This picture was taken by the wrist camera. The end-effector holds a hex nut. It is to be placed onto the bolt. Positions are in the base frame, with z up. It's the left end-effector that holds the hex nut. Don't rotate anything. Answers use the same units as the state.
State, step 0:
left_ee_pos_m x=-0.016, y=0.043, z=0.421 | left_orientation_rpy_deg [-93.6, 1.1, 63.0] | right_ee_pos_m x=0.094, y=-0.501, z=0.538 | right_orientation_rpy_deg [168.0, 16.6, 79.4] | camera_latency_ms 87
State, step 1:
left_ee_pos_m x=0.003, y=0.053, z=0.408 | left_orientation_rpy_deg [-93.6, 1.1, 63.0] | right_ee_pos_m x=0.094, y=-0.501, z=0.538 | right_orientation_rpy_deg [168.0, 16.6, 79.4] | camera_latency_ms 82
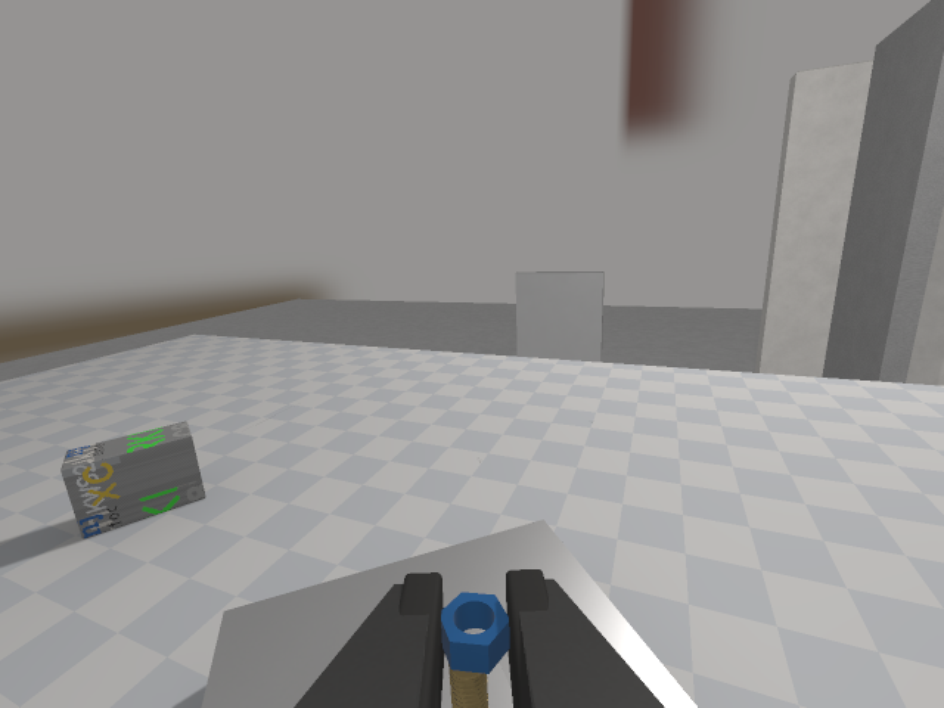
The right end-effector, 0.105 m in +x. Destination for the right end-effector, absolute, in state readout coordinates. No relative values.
x=0.199, y=-0.501, z=0.538
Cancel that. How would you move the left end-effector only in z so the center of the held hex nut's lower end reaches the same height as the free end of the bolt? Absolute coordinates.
x=0.003, y=0.053, z=0.405
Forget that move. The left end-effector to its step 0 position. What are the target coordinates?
x=-0.016, y=0.043, z=0.421
